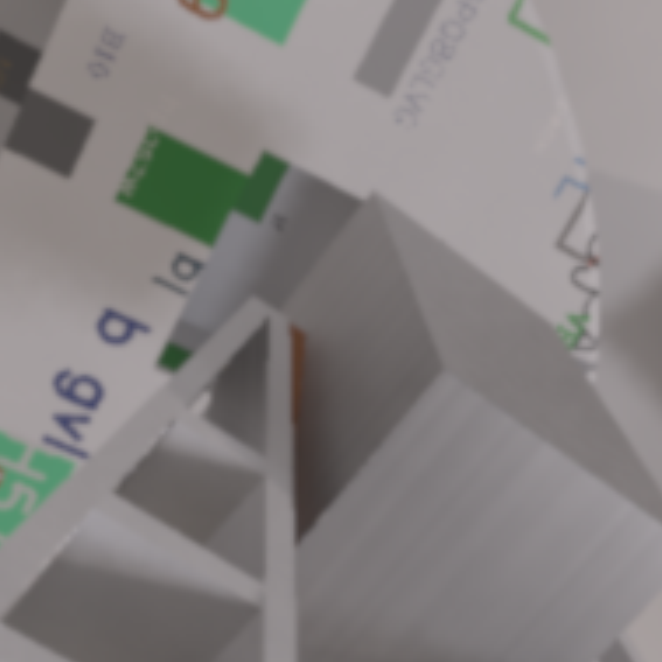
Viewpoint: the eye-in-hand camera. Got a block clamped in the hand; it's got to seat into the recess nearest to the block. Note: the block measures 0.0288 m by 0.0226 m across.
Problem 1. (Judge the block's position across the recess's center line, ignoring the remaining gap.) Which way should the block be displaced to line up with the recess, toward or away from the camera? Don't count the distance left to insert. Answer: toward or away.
away

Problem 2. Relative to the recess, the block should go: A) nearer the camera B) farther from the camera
B

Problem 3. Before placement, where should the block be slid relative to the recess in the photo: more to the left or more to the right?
It should be slid more to the left.

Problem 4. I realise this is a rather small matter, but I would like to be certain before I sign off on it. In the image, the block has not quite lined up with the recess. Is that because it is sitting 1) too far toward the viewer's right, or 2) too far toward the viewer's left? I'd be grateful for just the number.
1

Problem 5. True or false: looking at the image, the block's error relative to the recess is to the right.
True

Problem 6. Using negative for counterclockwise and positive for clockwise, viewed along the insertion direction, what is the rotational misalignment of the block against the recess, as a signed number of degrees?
+9.5°

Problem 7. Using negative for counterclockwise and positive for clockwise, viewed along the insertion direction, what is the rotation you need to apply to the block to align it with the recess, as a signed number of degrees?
-9.5°

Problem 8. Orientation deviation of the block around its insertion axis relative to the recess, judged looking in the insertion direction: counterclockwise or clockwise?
clockwise
